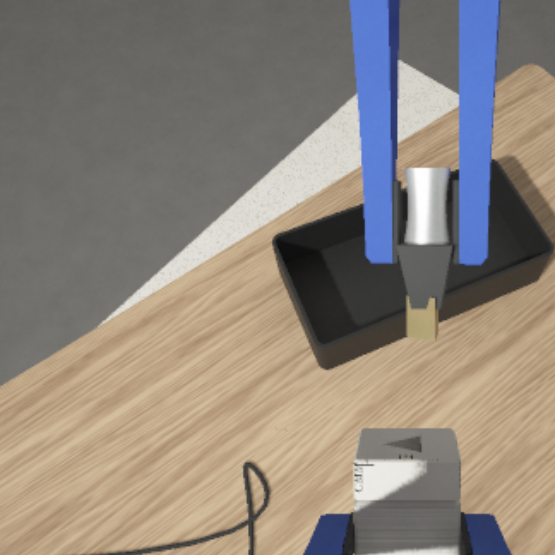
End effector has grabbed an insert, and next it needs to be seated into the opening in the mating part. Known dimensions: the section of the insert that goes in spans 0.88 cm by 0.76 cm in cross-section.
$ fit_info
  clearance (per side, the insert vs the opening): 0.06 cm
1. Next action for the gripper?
Twist the insert 9° counterclockwise, as seen from its tail end. Shift the insert 5 mm left and 15 mm closer to the camera. Then push it straight in.
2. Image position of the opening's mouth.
(407, 442)
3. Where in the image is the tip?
(426, 337)
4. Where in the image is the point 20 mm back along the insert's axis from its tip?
(427, 258)
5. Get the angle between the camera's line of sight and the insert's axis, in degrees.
79
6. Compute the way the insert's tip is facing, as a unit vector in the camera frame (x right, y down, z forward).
[0.00, 1.00, 0.05]
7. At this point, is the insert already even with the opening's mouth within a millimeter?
No
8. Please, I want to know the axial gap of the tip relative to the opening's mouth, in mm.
22
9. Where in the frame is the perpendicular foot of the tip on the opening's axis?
(407, 349)
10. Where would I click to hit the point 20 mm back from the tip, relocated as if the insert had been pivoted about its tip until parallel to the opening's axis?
(427, 258)
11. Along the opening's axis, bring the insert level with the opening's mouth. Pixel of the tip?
(426, 422)
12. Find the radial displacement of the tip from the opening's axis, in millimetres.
15
